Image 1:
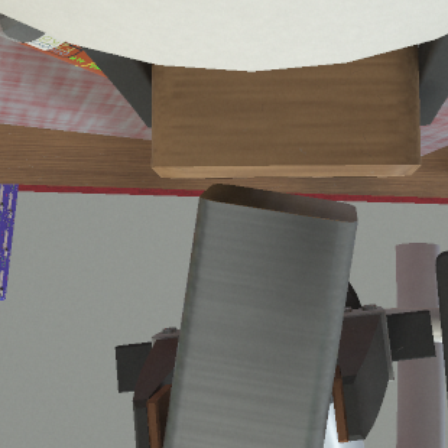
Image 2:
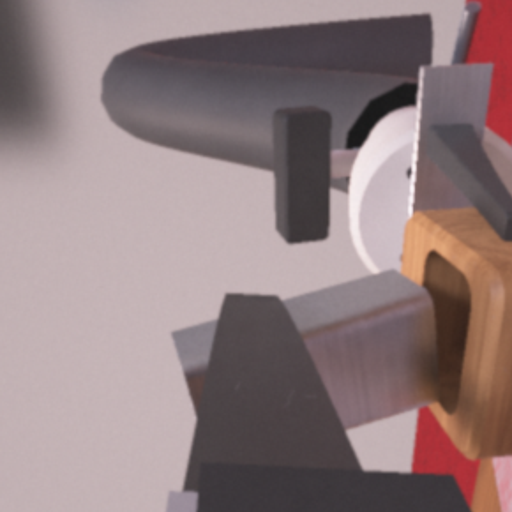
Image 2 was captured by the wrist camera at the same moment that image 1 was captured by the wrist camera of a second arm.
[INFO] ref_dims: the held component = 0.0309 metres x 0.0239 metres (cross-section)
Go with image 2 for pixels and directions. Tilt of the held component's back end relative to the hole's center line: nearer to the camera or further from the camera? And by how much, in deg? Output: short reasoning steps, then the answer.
If it were straight, the held component would be seen about 71° from end-on
It's seen about 69° from end-on
Its back end leans 71 - 69 = 2° nearer to the camera, so its tip points further from the camera
Answer: Nearer, 2°
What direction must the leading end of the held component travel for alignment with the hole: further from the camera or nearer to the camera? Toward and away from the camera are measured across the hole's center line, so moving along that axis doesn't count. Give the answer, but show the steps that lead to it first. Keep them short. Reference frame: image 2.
Image 2: tip at (414, 334), hole at (440, 331)
Image 1: tip at (281, 201), hole at (293, 177)
Let g be the gap along the axis, d the offset away from image 2's camera, and s the offset downward in image 2
s ≈ 0.3 mm
In image 2 it looks 6.2 mm out along the axis: 0.93 g + 0.36 d = 6.2
In image 1 it looks -2.4 mm across the axis (right is positive): -0.46 d - 0.89 s = -2.4
Solving: g = 4.9 mm, d = 4.6 mm
Answer: Nearer
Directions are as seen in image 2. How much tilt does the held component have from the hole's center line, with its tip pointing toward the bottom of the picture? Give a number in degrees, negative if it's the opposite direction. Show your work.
Tip at (414, 334)
50 mm back along its center line: (224, 390)
If it were straight, that would be at (217, 351)
The difference has a component of 40.1 px toward the bottom of the picture
At about 4.03 px/mm, that's 40.1 / 4.03 = 10.0 mm
Its back end leans asin(10.0 / 50) = 12° that way, so its tip points toward the top of the picture
Answer: -12
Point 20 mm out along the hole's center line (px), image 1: (293, 275)
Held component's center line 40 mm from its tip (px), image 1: (252, 394)
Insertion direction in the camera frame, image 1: [-0.01, -1.00, 0.10]
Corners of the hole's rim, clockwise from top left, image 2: (426, 242), (475, 282), (454, 426), (413, 368)
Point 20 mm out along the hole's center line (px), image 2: (359, 338)
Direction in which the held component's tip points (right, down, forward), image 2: [0.96, -0.28, 0.08]
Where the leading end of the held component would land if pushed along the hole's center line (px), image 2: (433, 333)
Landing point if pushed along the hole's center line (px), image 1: (280, 177)
